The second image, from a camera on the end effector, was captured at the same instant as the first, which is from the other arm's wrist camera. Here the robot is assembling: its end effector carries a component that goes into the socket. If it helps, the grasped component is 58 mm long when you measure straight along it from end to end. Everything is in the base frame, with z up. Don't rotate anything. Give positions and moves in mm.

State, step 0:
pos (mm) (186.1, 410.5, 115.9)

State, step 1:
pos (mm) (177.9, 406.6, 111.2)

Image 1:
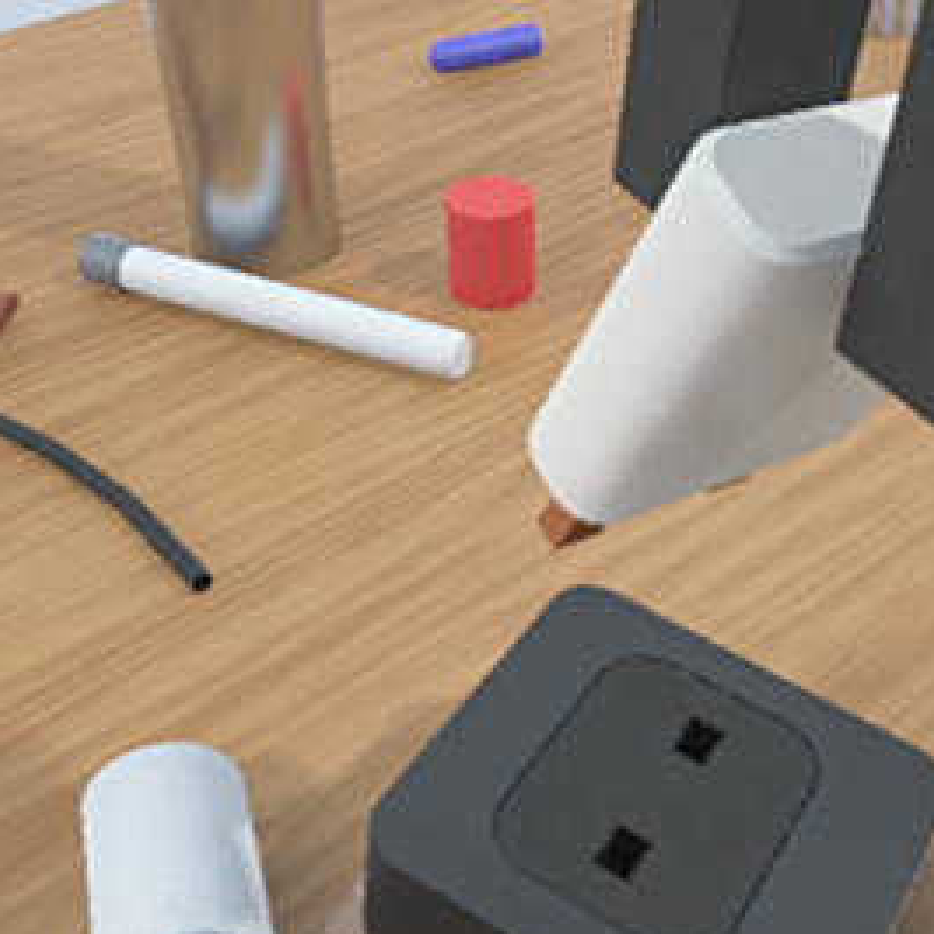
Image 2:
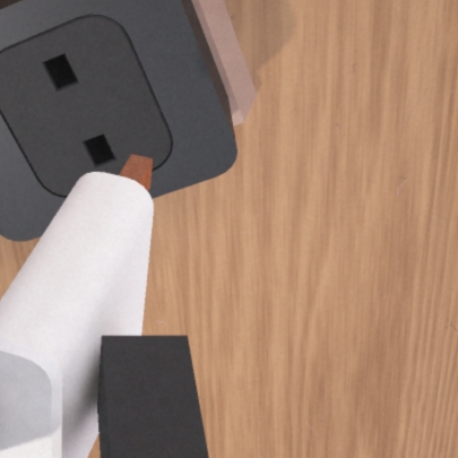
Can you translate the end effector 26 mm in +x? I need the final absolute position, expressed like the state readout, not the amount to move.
(203.9, 406.6, 111.2)
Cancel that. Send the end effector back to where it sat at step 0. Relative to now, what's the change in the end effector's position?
(8.2, 3.9, 4.7)
